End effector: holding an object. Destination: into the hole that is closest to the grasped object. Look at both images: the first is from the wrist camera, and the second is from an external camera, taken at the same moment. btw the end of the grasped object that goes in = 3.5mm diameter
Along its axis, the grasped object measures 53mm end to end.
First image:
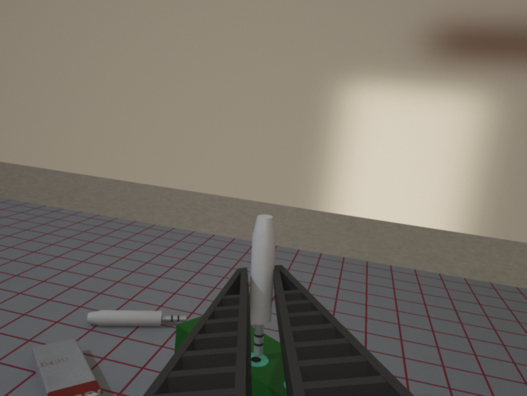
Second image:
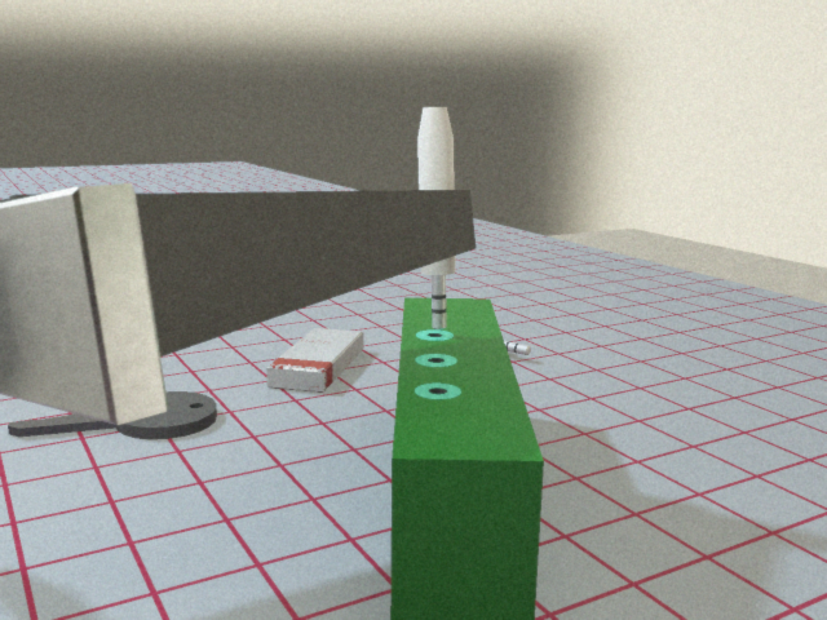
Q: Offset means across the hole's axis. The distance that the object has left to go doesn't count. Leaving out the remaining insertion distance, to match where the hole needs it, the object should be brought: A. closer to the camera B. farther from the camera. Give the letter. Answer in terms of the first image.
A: A
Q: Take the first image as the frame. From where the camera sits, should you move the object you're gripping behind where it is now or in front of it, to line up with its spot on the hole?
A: In front
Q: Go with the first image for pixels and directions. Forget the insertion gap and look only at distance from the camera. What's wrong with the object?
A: Too far from the camera.
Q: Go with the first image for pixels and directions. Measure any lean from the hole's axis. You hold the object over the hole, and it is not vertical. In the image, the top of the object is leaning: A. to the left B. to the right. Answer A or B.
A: A
